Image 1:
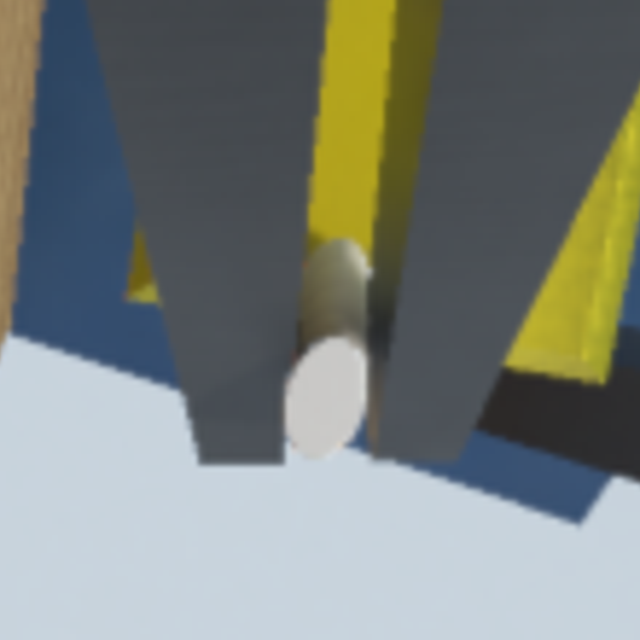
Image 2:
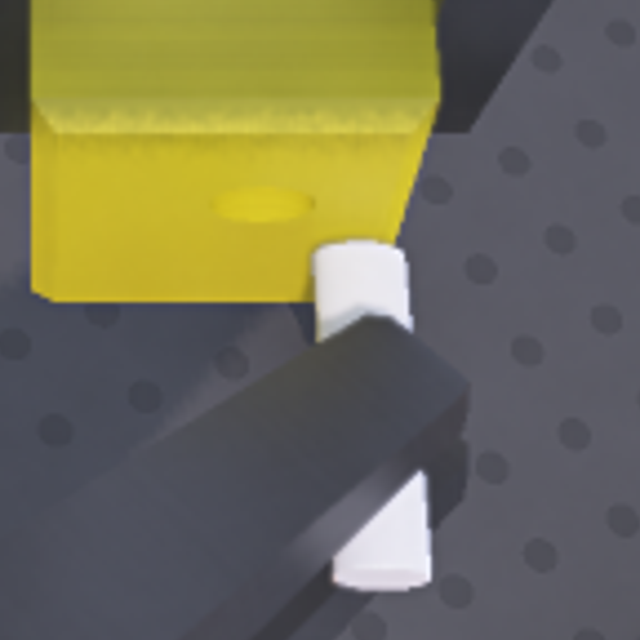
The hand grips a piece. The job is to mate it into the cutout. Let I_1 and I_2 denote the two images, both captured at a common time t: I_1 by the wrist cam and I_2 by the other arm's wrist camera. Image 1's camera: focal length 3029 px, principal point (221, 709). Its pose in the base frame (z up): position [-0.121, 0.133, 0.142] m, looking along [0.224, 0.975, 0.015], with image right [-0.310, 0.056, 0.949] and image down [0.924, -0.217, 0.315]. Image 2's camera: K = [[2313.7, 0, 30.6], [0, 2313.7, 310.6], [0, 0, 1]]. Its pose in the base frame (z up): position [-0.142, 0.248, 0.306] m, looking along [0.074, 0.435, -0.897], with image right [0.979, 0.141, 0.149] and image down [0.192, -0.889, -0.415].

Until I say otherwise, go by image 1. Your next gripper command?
Tilt the piece's tail end 3° left, pivoting on its tip. Twist it 5° counterclockwise, as seen from its tail end. Shift the piece 7.2 mm right and 7.3 mm toward the top of the picture. Then guide it straight in.
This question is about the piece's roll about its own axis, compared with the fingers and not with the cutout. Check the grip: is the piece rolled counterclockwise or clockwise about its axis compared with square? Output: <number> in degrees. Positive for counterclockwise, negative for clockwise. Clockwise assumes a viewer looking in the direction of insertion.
-14
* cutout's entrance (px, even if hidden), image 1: (443, 181)
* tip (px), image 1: (332, 292)
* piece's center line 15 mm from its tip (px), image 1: (328, 346)
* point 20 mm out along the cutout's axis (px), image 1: (432, 242)
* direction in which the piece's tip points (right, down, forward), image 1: [0.05, -0.35, 0.93]
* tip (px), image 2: (359, 255)
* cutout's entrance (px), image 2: (262, 204)
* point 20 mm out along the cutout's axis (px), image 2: (273, 440)
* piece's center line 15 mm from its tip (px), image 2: (371, 423)
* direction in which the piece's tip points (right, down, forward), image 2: [0.00, -0.89, 0.47]
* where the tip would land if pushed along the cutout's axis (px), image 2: (357, 238)
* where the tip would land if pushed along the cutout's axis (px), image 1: (333, 287)
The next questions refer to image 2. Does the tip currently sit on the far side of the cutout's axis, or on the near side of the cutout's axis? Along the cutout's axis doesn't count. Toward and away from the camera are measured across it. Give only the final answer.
far side
